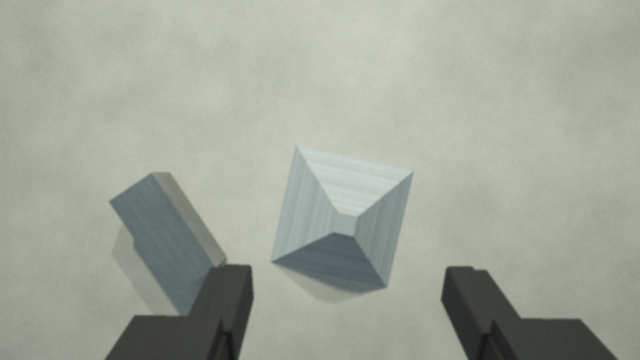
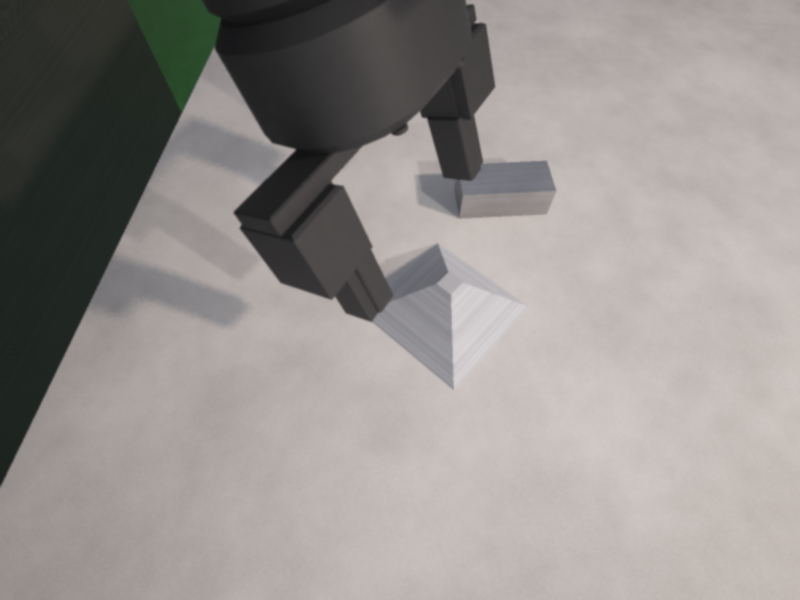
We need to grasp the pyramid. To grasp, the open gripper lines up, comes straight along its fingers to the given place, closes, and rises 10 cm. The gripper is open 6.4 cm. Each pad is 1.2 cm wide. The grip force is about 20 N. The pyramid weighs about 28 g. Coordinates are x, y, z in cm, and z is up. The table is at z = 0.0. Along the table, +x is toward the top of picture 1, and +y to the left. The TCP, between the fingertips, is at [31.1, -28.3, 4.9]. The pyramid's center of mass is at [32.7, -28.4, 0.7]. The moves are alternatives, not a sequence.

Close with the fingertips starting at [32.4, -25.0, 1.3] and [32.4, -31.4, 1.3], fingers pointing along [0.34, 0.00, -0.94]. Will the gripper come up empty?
Yes

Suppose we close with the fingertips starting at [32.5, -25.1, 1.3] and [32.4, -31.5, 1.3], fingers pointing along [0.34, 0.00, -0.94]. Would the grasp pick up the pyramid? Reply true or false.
false

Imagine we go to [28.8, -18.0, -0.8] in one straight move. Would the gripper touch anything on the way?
Yes
